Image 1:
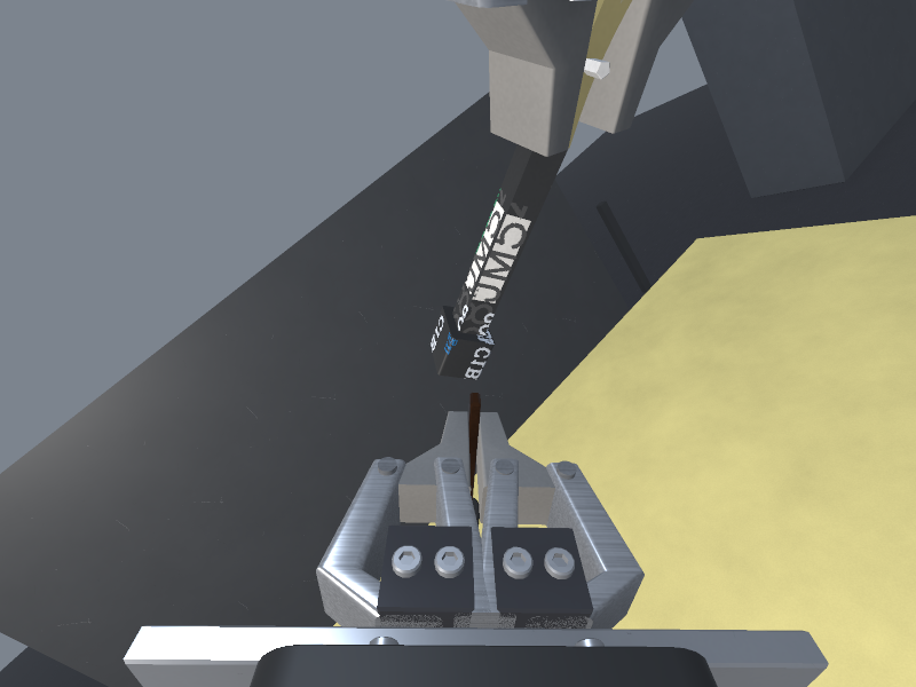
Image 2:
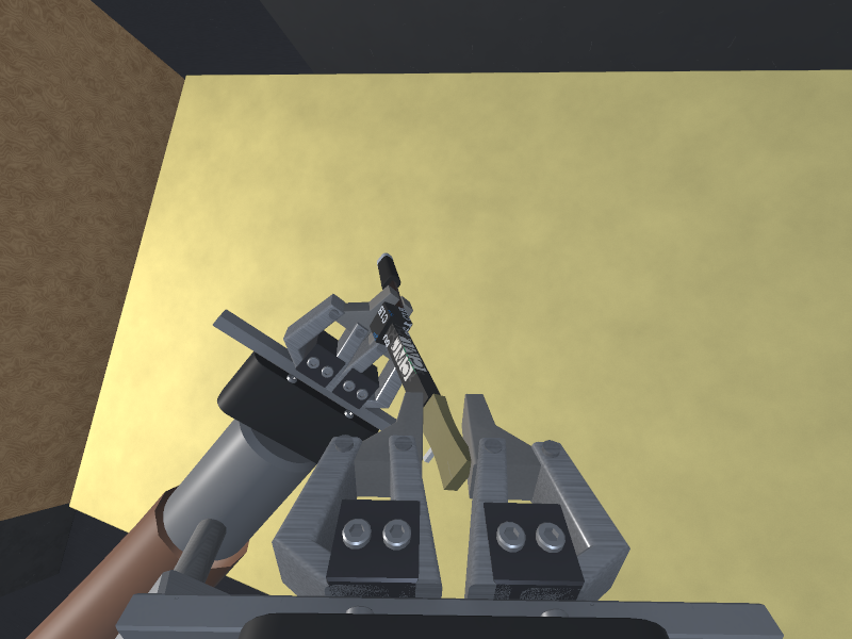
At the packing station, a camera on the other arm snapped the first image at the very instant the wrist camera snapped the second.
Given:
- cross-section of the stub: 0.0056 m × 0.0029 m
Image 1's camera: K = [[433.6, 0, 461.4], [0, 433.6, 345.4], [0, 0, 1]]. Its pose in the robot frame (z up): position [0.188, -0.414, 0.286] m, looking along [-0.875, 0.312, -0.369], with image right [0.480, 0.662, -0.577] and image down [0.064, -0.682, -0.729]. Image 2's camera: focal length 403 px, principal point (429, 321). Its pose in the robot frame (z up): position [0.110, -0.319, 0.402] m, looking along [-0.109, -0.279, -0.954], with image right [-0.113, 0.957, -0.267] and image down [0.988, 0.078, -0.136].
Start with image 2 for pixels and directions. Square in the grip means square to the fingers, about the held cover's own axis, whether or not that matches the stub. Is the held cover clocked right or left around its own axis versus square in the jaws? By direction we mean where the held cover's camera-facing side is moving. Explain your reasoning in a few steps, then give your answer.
Across its leading end, its midline runs from (379, 330) to (394, 304)
Square in the fingers, that would run from (387, 330) to (386, 304)
So it's rolled about 31° right
=> Right

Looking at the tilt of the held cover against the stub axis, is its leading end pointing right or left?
Left

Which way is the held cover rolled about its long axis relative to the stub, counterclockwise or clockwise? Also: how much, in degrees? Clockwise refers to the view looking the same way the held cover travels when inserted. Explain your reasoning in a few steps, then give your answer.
Across its leading end, its midline runs from (379, 330) to (394, 304)
Matched to the stub, that would run from (376, 328) to (397, 306)
So it's rolled about 12° counterclockwise
=> 12° counterclockwise

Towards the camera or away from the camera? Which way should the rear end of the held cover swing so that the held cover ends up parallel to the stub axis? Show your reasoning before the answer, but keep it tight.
If it were straight, the held cover would be seen about 21° from end-on
It's seen about 36° from end-on
Its rear end leans 36 - 21 = 15° away from the camera, so its leading end points towards the camera
=> Towards

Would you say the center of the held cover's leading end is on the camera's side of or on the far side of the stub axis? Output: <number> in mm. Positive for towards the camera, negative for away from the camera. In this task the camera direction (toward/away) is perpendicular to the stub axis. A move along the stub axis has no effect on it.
+4.0

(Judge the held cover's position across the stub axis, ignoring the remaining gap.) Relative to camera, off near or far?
Near
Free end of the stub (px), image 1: (475, 397)
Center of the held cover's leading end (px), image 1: (453, 360)
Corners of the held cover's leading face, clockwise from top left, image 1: (428, 341), (467, 347), (478, 381), (437, 376)
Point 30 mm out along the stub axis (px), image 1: (483, 297)
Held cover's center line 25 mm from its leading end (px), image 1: (488, 274)
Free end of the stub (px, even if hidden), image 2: (399, 312)
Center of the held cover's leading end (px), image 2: (387, 317)
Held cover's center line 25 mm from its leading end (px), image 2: (403, 352)
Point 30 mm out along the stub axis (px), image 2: (406, 338)
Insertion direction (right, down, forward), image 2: [-0.16, -0.35, 0.92]
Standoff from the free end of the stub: 13.2 mm
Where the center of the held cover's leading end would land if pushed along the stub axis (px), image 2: (385, 307)
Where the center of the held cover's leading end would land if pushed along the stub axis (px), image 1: (451, 401)

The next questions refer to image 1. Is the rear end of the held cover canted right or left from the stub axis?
Right

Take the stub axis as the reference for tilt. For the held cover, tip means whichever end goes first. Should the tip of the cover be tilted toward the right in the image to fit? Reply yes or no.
yes

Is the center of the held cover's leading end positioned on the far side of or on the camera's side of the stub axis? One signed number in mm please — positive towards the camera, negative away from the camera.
+2.3

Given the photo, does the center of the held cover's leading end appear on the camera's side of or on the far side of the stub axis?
Camera's side
